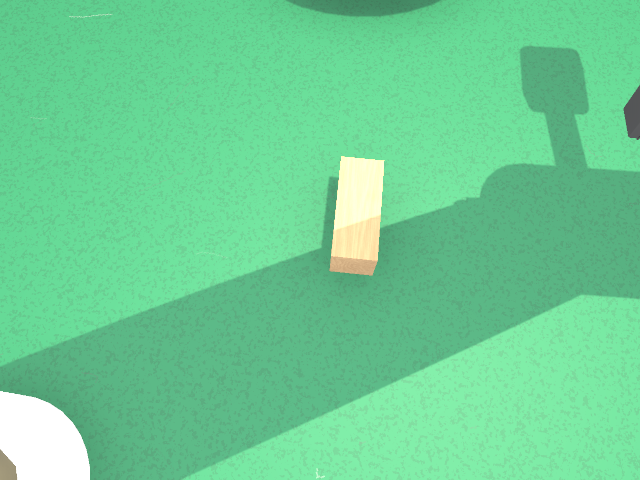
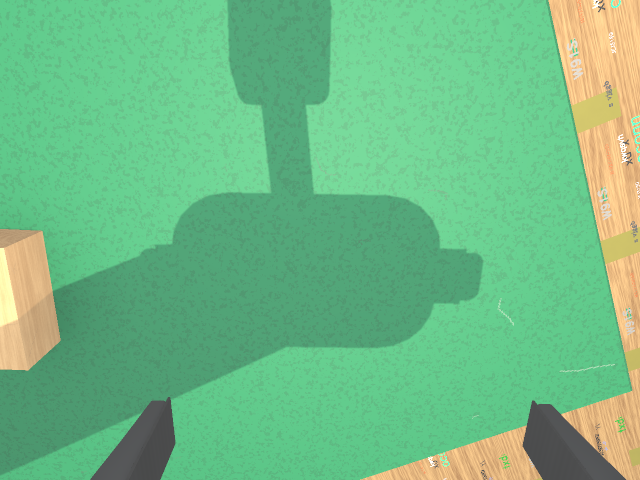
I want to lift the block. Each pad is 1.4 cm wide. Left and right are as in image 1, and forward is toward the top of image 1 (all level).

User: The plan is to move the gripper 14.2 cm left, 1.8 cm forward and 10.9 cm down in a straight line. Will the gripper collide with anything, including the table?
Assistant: Yes
